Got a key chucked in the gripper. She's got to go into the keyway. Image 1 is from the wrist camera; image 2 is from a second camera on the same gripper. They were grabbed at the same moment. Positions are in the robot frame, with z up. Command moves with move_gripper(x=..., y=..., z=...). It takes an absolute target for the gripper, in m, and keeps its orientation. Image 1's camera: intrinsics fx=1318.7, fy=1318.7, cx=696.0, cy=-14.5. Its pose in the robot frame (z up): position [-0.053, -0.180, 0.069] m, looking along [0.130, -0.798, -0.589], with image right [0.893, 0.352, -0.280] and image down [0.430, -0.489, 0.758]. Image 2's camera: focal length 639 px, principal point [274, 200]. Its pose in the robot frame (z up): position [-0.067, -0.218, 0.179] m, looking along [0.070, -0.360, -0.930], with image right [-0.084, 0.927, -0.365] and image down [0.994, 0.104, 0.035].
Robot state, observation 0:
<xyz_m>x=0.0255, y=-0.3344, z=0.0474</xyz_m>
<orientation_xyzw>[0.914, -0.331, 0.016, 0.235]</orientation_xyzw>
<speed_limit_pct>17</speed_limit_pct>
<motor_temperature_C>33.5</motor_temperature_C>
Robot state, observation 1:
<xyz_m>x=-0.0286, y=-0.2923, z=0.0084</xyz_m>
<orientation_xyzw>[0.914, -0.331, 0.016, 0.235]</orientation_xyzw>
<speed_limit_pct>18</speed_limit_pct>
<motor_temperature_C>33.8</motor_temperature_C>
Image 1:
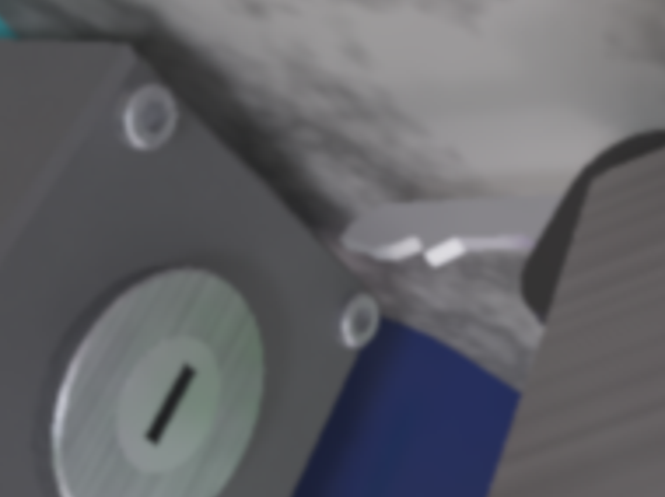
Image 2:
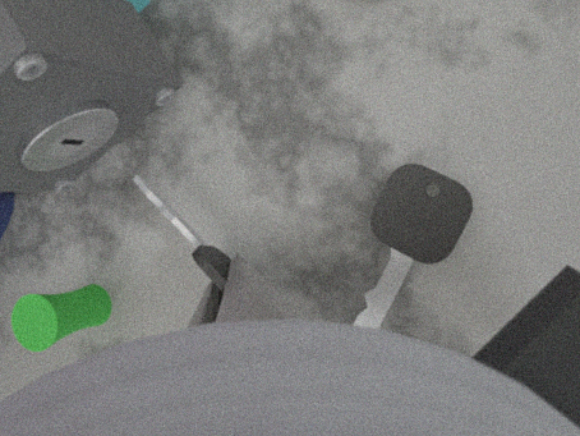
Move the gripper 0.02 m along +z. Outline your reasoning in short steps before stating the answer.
Now at x=-0.0286, y=-0.2923, z=0.0084
Move by x=0.0000, y=0.0000, z=0.0200
x: -0.0286 + 0.0000 = -0.0286
y: -0.2923 + 0.0000 = -0.2923
z: 0.0084 + 0.0200 = 0.0284
Answer: move_gripper(x=-0.0286, y=-0.2923, z=0.0284)
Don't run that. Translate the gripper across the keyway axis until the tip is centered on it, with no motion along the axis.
move_gripper(x=-0.0293, y=-0.2914, z=0.0307)
